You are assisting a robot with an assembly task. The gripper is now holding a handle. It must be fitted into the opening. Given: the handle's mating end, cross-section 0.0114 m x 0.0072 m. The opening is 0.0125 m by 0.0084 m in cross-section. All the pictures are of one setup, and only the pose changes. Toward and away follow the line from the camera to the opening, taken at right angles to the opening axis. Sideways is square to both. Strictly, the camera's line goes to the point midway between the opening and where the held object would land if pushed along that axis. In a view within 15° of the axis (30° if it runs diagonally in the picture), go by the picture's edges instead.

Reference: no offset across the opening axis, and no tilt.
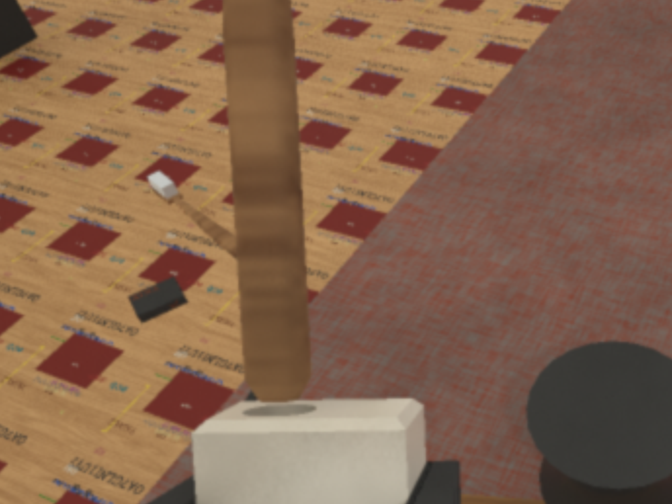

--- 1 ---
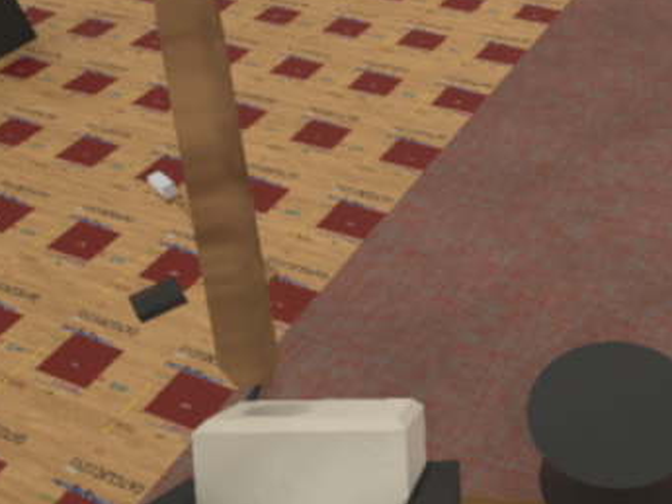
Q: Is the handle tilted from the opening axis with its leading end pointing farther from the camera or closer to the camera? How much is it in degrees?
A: Closer, 3 deg
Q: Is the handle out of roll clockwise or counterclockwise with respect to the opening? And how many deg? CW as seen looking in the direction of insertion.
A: Clockwise, 19 deg
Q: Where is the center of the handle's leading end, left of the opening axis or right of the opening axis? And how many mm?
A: Left, 4.3 mm
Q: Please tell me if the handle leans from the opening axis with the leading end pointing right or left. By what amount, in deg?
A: Right, 6 deg
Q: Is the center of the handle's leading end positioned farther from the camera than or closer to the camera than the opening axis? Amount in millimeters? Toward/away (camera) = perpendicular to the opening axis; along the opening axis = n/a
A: Farther, 5.1 mm
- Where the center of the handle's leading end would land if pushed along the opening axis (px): (254, 406)

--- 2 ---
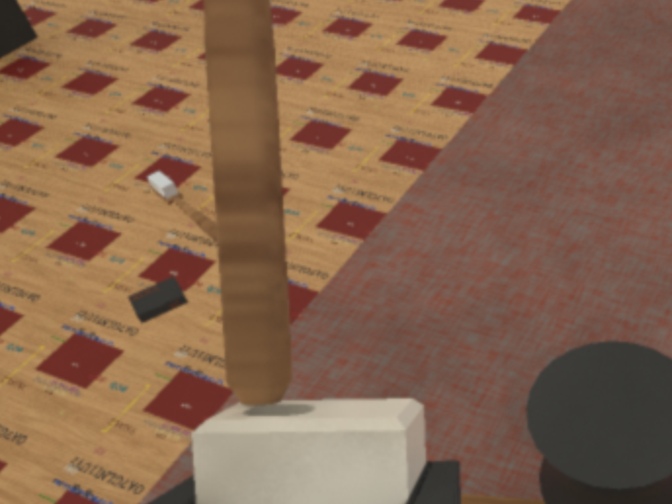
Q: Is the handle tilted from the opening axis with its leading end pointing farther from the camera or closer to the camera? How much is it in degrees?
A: 0 deg
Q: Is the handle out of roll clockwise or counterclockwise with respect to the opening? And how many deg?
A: 0 deg
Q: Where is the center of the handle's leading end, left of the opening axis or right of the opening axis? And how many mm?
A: Left, 3.1 mm
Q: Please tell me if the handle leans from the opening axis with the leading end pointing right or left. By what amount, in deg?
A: 0 deg
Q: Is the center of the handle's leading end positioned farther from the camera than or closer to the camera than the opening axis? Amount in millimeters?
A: Farther, 3.9 mm
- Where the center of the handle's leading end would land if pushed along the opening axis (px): (261, 407)

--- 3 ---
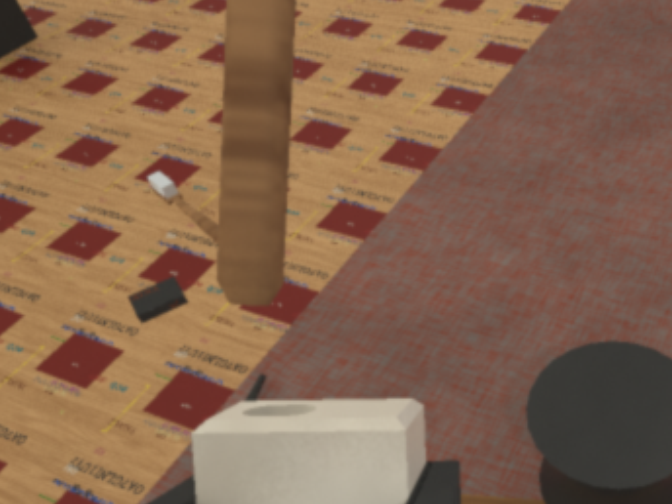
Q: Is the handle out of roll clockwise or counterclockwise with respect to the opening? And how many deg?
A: 0 deg
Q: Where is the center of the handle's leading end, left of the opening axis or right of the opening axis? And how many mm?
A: Left, 4.1 mm
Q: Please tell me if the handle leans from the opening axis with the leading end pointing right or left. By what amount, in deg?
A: Left, 5 deg
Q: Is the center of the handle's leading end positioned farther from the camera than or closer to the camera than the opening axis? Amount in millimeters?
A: Farther, 5.4 mm
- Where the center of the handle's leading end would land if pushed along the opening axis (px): (255, 406)

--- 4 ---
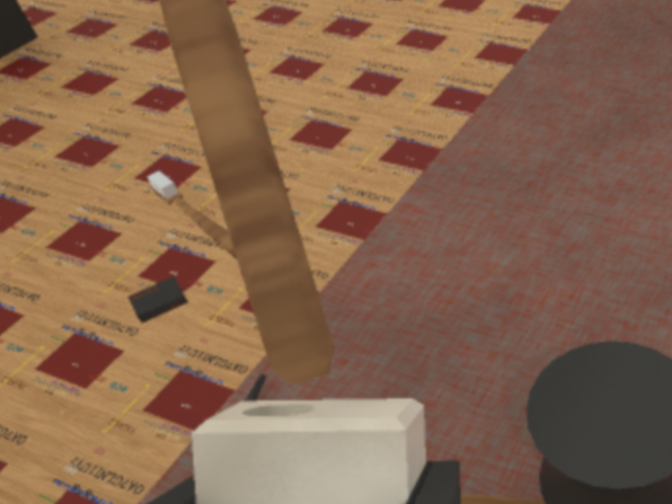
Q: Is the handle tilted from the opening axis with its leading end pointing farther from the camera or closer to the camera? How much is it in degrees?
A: Closer, 11 deg
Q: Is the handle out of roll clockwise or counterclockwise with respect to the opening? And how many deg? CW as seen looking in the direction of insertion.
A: Counterclockwise, 2 deg
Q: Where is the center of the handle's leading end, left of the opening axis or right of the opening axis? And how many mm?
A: Right, 5.2 mm
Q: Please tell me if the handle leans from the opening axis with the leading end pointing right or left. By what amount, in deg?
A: Right, 13 deg
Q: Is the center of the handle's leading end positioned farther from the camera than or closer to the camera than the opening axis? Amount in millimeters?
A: Closer, 2.5 mm
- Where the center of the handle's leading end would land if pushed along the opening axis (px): (311, 410)

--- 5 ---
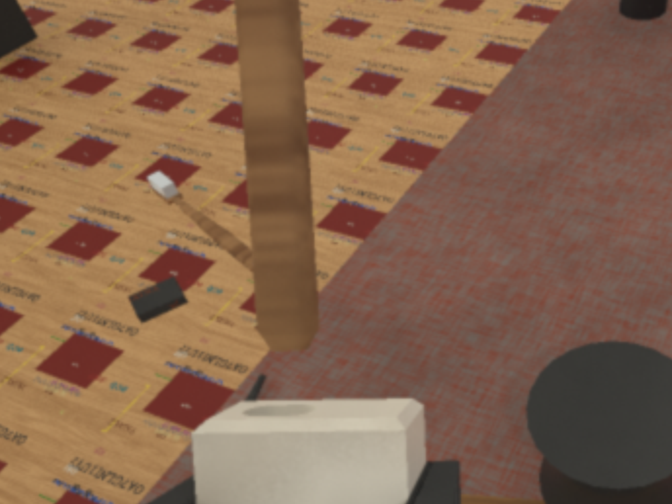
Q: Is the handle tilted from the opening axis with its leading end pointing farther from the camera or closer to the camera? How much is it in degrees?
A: Closer, 2 deg
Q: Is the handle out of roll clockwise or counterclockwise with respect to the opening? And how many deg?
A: Clockwise, 3 deg
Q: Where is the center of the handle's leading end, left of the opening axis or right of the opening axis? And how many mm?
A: Right, 2.2 mm
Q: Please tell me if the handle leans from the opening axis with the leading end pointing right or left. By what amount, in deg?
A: Right, 1 deg
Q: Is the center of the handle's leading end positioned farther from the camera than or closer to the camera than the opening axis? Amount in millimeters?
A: Farther, 8.2 mm
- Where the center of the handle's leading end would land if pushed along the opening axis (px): (292, 399)

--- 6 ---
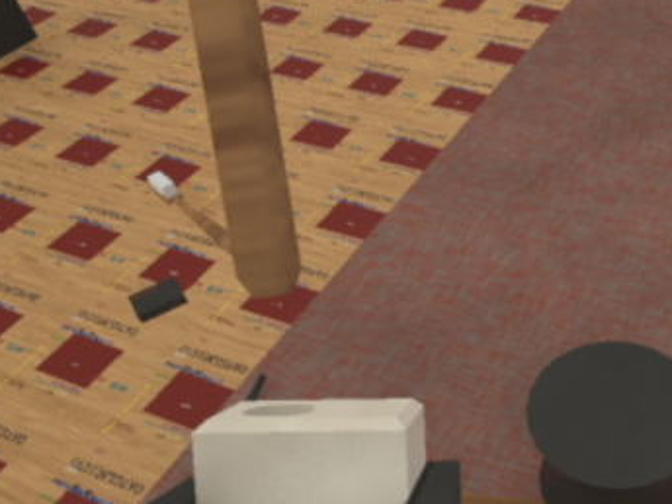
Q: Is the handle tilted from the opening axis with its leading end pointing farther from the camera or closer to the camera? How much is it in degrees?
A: Closer, 3 deg
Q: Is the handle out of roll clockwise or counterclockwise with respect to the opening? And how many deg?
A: Clockwise, 10 deg
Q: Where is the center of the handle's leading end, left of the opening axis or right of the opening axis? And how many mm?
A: Left, 0.1 mm
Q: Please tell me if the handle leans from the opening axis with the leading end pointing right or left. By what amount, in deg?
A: Right, 6 deg
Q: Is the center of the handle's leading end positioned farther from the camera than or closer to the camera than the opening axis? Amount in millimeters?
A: Closer, 0.1 mm
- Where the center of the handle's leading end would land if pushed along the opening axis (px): (279, 410)

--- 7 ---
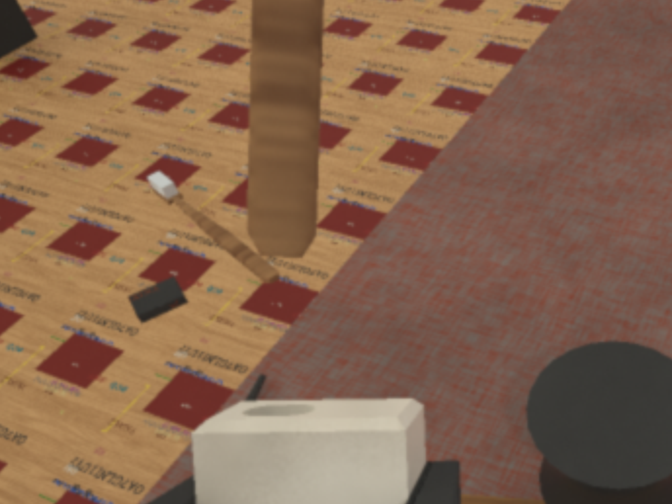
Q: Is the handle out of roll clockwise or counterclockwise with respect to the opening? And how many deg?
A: Counterclockwise, 14 deg
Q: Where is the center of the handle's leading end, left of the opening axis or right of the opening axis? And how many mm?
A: Right, 1.6 mm
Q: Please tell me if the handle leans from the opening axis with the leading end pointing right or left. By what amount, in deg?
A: Left, 4 deg
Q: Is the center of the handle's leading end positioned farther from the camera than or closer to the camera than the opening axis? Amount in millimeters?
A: Farther, 0.2 mm
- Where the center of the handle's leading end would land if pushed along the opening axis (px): (289, 409)
